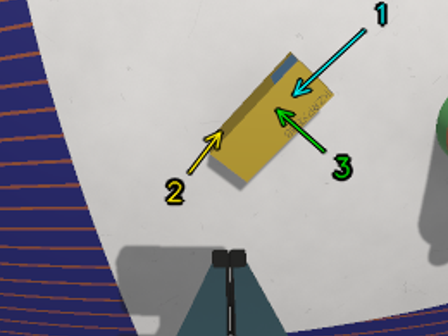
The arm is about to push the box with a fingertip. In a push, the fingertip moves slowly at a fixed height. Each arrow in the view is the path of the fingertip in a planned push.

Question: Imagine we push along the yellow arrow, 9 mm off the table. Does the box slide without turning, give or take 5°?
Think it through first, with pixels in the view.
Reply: The push goes from [189, 172] to [219, 132].
In the view, it goes mostly up.
The center of mass is at [269, 116].
The push's line passes left of the center of mass.
Pushing up, left of the center of mass, turns it clockwise.
Answer: No
